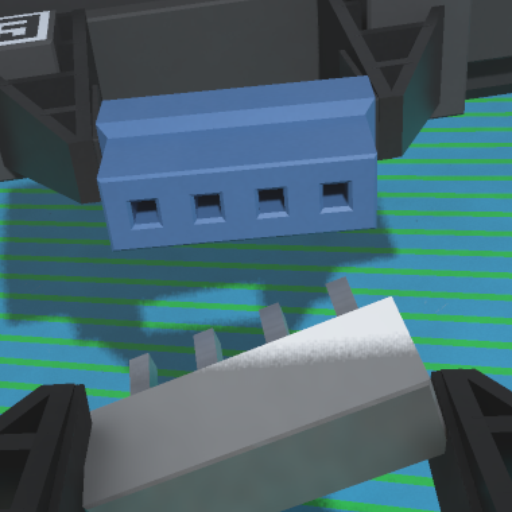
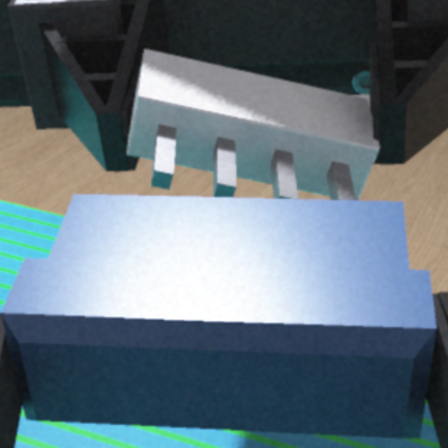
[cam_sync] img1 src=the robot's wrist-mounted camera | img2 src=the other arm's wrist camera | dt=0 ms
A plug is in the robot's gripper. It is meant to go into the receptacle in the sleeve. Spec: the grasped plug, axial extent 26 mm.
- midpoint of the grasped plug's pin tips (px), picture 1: (239, 327)
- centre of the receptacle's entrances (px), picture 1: (239, 205)
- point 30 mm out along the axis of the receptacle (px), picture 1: (242, 349)
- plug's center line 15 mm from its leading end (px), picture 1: (255, 408)
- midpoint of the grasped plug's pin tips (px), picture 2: (255, 199)
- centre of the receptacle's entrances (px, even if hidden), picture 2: (237, 236)
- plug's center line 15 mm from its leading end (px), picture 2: (252, 138)
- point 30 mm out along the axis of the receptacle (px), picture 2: (256, 107)
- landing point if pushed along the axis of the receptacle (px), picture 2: (245, 282)
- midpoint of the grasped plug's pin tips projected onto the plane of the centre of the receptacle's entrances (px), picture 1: (238, 249)
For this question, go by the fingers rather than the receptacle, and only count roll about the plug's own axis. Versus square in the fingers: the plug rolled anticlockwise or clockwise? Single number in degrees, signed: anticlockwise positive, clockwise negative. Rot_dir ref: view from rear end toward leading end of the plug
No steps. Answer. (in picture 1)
19
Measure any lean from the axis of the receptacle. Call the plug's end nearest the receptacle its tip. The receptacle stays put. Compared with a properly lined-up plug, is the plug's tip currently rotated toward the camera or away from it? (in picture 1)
The tip is rotated 2° away from the camera.
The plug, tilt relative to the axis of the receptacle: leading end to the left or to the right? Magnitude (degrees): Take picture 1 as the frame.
6 degrees left
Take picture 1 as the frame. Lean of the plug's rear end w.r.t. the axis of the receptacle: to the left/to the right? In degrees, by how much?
6 degrees right
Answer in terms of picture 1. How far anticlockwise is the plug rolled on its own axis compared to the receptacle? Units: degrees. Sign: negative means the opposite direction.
16
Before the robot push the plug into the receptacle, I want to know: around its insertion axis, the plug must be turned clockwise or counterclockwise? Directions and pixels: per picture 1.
Clockwise
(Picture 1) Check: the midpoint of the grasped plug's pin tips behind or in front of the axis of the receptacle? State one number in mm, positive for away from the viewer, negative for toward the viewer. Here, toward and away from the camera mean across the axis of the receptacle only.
6.2
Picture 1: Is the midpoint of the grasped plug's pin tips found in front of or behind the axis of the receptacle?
behind
